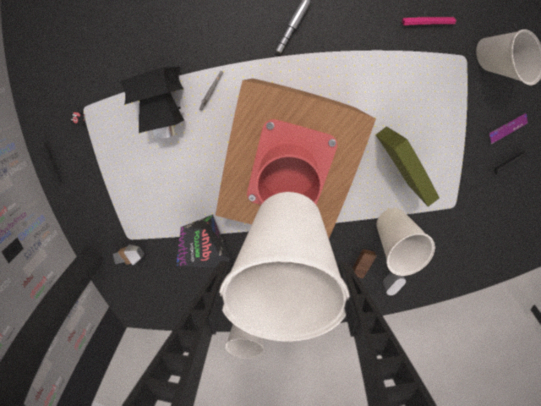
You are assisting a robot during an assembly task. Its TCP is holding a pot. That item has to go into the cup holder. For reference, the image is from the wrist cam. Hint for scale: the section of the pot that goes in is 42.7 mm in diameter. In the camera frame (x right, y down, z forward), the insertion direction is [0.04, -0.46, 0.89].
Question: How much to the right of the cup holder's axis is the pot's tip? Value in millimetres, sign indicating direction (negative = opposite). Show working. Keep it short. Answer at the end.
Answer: Tip at (288, 220), cup holder at (289, 186)
Gap along the axis ≈ 26.8 mm
Pushed straight in, it lands at (288, 202)
Its miss has a component of 1.0 px to the left
Scale that way ≈ 1.35 px/mm
Offset = 1.0 / 1.35 = 0.7 mm
Answer: -0.7
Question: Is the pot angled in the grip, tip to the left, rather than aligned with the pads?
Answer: No
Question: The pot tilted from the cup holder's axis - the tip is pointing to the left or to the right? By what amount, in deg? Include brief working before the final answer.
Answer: Tip at (288, 220)
50 mm back along its center line: (285, 273)
If it were straight, that would be at (289, 271)
The difference has a component of 3.8 px to the left
At about 1.95 px/mm, that's 3.8 / 1.95 = 1.9 mm
Its back end leans asin(1.9 / 50) = 2° that way, so its tip points to the right
Answer: Right, 2 degrees
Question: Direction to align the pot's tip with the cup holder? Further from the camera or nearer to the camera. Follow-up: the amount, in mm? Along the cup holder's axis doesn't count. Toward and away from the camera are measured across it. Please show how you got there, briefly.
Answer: Tip at (288, 220), cup holder at (289, 186)
Gap along the axis ≈ 26.8 mm
Pushed straight in, it lands at (288, 202)
Its miss has a component of 15.3 px further from the camera
Scale that way ≈ 1.21 px/mm
Offset = 15.3 / 1.21 = 12.6 mm
Answer: Nearer, 12.6 mm
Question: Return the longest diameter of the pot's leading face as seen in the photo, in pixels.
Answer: 64 px
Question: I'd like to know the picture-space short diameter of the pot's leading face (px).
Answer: 53 px
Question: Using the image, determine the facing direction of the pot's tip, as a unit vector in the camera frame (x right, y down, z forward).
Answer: [0.08, -0.48, 0.87]
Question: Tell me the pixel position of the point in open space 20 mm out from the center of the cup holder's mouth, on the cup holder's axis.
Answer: (289, 199)
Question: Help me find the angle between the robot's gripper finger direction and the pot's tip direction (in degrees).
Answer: 7 degrees
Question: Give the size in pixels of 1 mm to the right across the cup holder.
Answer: 1.4
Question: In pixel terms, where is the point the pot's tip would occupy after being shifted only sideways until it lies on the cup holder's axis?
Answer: (289, 203)
